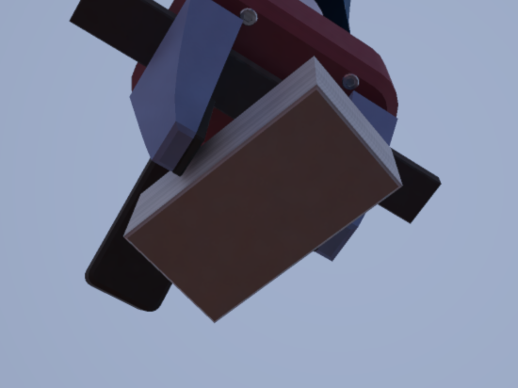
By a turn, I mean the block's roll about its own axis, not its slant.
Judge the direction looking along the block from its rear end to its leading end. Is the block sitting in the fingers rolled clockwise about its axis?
No

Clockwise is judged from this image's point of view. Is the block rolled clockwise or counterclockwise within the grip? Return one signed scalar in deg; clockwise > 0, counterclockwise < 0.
18

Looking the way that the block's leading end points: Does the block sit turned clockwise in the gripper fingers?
No

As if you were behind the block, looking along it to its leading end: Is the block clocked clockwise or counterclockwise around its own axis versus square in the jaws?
Counterclockwise
